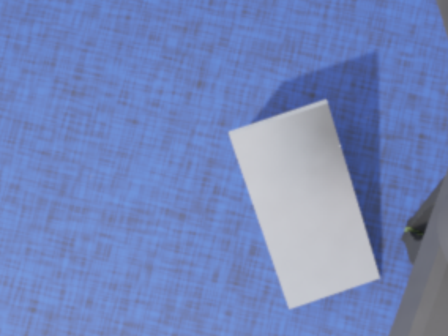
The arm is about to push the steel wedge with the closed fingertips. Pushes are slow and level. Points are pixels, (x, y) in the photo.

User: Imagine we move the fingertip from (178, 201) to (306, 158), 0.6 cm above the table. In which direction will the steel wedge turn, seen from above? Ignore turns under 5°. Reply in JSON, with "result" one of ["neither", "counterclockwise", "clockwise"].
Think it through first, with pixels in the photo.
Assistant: In the photo, it goes mostly right.
The center of mass is at (298, 184).
The push's line passes above the center of mass.
Pushing right, above the center of mass, turns it clockwise.
Answer: {"result": "clockwise"}
